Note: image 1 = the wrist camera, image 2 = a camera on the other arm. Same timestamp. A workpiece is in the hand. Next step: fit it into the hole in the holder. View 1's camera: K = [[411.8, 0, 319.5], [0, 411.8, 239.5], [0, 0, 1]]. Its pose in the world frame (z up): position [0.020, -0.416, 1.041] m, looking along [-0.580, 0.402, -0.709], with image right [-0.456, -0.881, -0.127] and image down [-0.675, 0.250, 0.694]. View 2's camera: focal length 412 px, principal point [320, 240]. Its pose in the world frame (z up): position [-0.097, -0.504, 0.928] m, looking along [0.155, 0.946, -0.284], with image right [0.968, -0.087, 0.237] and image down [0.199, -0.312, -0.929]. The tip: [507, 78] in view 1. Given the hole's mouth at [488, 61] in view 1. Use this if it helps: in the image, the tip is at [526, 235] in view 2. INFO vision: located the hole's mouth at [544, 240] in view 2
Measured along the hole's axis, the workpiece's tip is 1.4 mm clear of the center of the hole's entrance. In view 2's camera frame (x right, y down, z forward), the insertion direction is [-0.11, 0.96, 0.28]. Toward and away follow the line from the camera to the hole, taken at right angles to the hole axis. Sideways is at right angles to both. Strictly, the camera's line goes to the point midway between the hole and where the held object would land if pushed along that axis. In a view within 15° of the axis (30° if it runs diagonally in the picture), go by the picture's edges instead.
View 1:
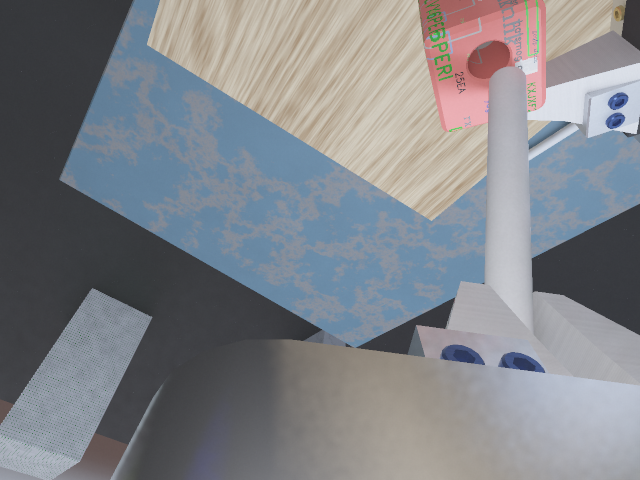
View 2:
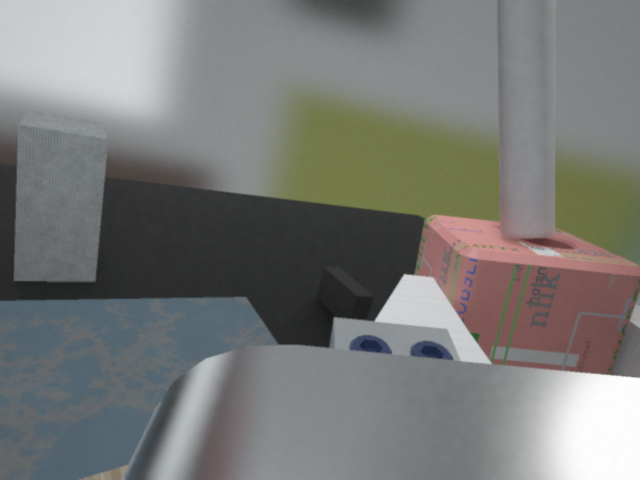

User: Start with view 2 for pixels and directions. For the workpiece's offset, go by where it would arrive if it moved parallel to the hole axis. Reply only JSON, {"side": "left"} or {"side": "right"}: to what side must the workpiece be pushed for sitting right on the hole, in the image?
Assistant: {"side": "right"}
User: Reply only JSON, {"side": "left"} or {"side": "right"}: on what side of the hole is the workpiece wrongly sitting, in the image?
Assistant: {"side": "left"}
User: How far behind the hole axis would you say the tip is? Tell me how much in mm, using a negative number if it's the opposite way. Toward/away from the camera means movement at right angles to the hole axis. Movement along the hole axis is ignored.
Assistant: -6.9
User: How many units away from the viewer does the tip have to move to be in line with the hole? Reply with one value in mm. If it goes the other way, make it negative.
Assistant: 6.9
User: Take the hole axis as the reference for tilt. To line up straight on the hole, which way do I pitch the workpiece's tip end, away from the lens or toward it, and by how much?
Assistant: Away from the lens, 4°
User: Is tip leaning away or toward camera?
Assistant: toward
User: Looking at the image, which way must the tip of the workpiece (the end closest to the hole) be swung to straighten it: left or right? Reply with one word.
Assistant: left
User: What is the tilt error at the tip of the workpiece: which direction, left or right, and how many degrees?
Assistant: Right, 13°
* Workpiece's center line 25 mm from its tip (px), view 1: [507, 145]
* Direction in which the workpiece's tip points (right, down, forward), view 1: [0.19, -0.89, 0.42]
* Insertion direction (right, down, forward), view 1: [0.09, -0.78, 0.62]
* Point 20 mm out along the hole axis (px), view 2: [570, 145]
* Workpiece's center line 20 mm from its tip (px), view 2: [526, 136]
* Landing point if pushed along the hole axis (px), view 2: [525, 242]
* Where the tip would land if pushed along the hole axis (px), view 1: [506, 76]
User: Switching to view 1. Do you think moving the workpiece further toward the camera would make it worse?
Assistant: No
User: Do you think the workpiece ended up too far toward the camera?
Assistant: No
